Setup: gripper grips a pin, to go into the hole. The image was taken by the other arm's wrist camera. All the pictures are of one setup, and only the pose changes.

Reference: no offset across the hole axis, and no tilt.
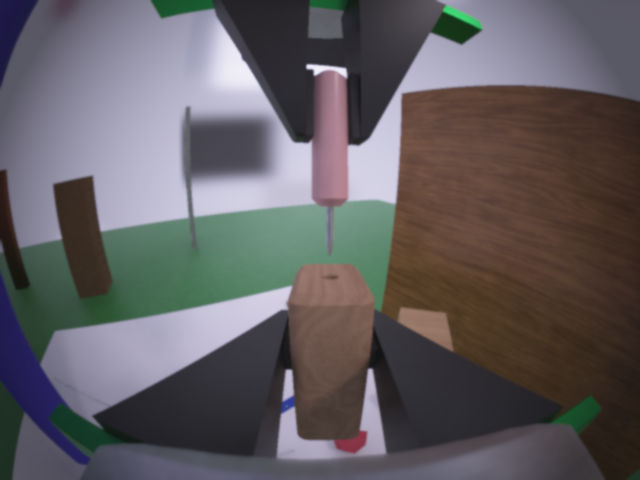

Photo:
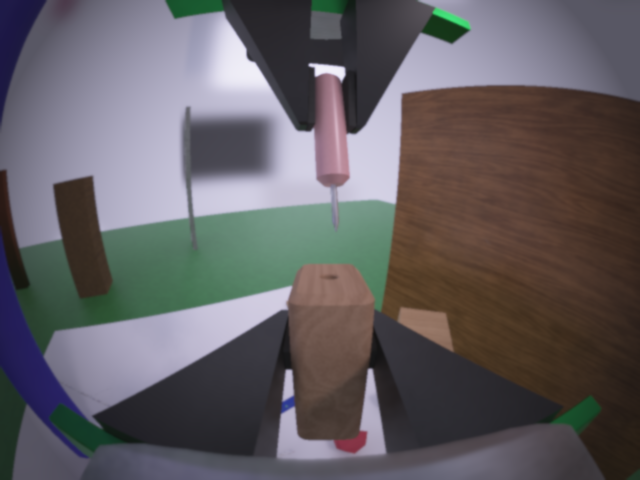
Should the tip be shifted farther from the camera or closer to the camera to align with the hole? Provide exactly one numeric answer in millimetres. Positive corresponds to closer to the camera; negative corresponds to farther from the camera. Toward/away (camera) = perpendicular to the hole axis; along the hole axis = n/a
2.7
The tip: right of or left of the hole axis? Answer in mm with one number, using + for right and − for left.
1.7
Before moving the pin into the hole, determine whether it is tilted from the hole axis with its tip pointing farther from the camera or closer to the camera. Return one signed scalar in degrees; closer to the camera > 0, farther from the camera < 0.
10
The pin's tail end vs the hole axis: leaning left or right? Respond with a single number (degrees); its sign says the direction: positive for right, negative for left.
-3
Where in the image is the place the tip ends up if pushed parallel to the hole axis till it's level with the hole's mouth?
[335, 273]

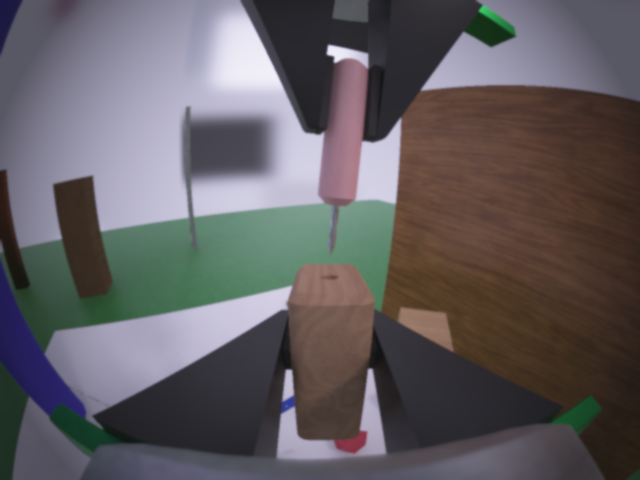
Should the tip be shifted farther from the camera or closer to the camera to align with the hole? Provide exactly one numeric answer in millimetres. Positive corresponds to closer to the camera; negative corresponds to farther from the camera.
-1.8
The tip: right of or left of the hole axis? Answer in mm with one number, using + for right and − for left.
0.2
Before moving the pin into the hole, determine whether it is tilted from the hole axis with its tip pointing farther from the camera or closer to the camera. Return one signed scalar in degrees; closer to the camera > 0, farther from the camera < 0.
-5
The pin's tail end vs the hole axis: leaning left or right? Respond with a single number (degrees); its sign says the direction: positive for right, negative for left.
6
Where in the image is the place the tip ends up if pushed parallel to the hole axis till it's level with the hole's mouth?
[330, 278]

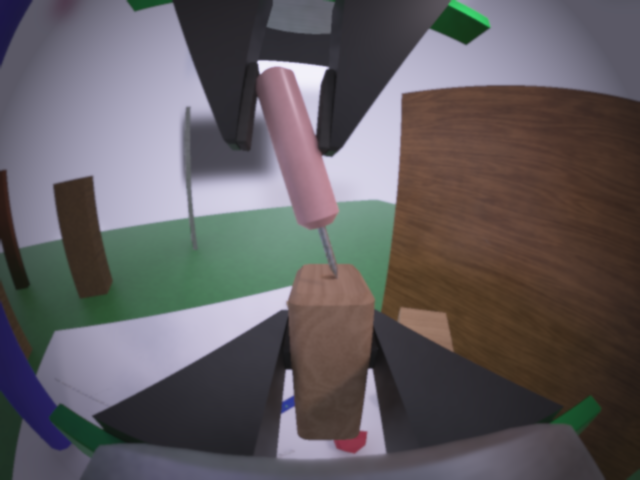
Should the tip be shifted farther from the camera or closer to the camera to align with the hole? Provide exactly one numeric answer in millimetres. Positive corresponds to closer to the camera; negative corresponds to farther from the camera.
-9.1
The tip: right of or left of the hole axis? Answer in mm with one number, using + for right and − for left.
2.0
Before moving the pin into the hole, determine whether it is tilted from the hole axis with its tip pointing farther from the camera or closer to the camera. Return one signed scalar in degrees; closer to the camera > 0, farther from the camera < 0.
-5
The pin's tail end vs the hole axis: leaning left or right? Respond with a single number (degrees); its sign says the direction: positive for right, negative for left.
-17
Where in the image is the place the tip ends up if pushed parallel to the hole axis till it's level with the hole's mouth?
[337, 287]

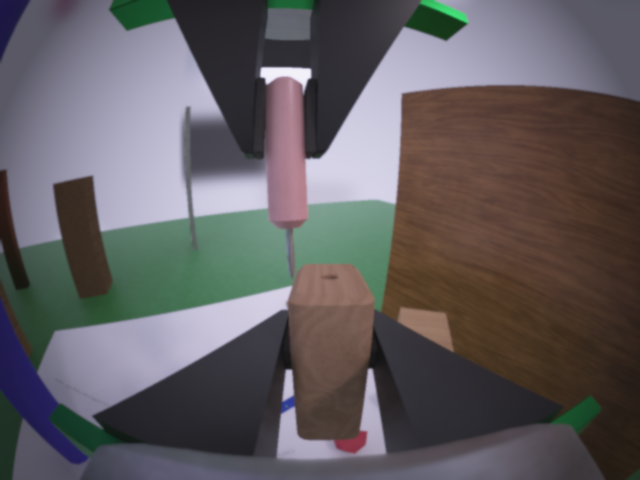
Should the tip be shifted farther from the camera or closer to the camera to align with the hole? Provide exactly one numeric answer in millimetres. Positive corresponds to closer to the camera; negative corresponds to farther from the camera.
-4.6
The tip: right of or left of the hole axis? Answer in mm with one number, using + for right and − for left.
-9.8
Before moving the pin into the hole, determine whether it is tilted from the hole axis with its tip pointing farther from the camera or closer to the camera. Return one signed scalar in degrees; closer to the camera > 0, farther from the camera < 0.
-1
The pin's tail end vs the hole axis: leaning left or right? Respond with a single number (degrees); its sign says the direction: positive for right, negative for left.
-2
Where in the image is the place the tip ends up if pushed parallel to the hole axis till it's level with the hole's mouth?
[292, 281]

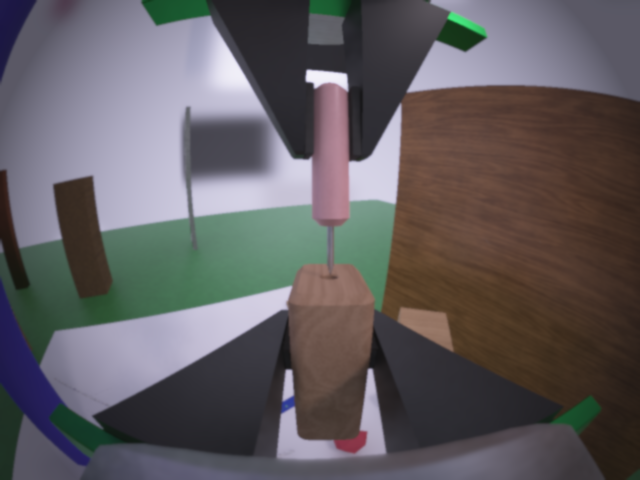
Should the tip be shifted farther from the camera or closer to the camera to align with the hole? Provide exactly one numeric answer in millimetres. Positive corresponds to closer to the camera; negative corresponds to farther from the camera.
-1.2
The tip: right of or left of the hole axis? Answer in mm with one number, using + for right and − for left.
0.3
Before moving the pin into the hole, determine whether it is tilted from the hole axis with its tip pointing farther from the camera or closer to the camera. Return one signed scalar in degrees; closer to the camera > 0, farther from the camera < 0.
0
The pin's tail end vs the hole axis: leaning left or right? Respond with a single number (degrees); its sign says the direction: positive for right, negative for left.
0
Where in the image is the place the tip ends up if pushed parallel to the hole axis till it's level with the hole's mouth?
[330, 277]

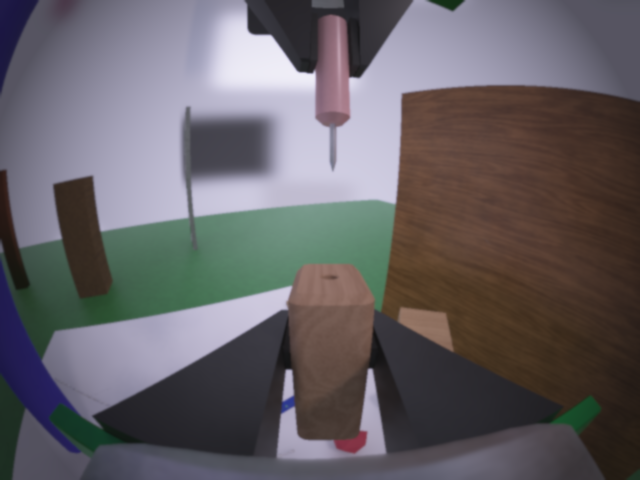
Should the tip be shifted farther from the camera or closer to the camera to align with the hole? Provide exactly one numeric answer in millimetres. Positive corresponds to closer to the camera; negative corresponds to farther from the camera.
0.8
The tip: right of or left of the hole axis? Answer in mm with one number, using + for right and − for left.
0.8
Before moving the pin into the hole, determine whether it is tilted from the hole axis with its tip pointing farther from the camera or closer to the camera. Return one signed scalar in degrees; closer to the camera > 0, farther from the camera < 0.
0
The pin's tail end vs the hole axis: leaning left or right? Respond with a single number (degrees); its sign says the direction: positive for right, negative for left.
0
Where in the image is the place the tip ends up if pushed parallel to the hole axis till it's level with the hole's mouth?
[332, 275]

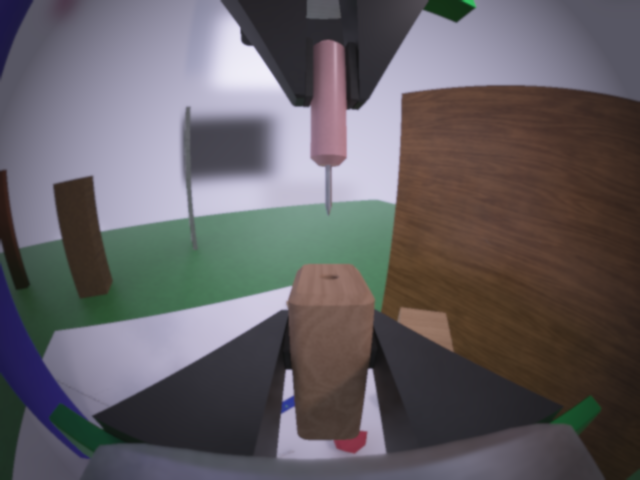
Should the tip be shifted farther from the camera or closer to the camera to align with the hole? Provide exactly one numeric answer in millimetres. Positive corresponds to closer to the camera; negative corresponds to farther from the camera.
-0.4
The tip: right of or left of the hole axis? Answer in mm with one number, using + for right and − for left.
-0.4
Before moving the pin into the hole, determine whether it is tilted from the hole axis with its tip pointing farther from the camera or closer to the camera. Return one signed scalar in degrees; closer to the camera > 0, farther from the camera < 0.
0
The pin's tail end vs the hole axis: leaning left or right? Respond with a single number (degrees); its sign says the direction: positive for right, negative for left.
0
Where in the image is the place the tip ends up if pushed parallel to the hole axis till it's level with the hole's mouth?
[328, 276]
